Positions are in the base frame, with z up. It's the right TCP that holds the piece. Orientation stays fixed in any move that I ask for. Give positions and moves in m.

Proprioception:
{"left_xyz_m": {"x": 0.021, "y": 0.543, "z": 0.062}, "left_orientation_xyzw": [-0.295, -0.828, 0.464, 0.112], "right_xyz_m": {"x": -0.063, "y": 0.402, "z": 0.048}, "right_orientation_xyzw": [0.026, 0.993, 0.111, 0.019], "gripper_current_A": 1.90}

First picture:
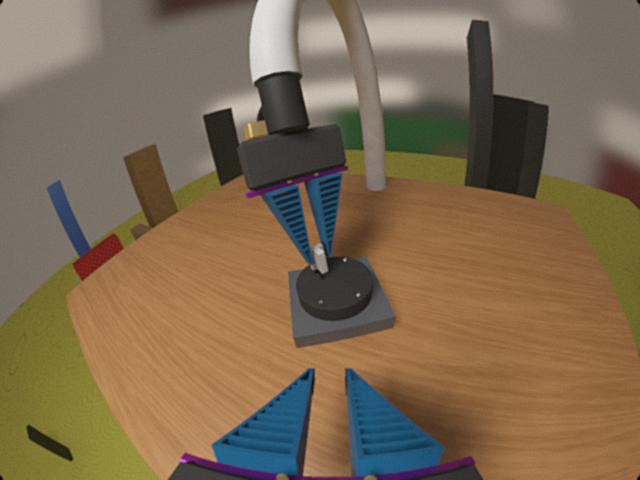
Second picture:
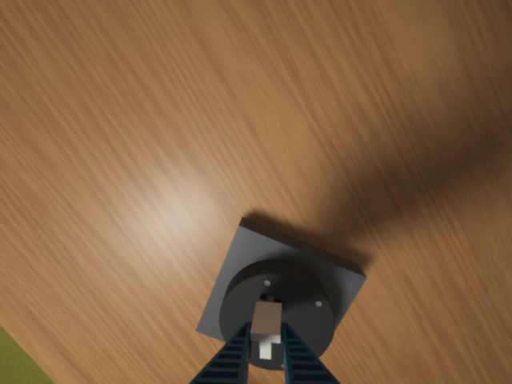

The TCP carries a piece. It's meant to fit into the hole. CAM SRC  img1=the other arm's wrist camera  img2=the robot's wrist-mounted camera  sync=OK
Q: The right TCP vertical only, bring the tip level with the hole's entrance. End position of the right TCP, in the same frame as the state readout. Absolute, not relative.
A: {"x": -0.063, "y": 0.402, "z": 0.039}

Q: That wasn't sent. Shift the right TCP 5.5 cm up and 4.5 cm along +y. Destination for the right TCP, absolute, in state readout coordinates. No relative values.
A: {"x": -0.063, "y": 0.447, "z": 0.103}
